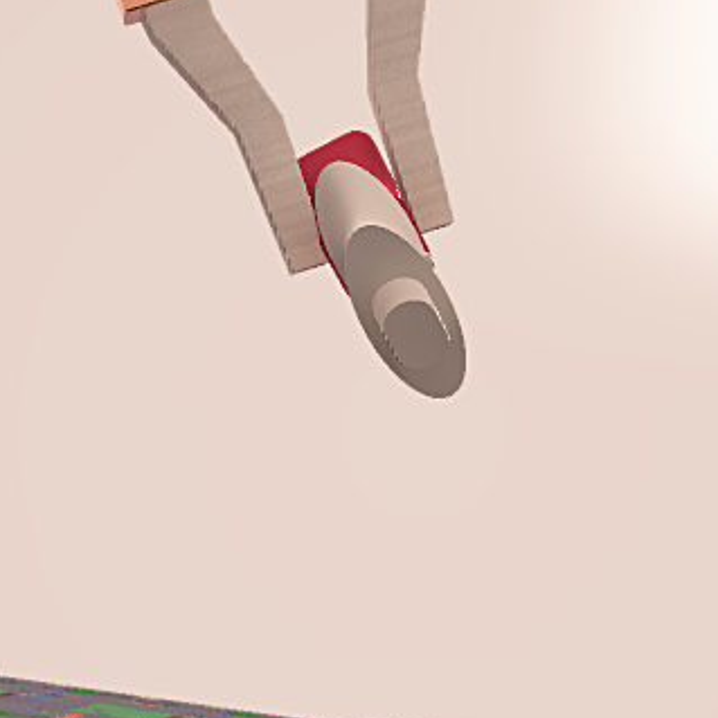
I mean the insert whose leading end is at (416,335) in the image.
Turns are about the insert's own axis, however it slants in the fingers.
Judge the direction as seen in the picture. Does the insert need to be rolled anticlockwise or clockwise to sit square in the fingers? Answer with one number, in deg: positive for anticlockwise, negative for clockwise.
-13
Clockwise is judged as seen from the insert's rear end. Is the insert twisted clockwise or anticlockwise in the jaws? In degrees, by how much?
clockwise, 13°
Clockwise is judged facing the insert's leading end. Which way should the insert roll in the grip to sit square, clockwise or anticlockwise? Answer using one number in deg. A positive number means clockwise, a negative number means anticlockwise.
13
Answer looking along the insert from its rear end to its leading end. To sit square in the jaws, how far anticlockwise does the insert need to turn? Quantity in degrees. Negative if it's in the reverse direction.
13
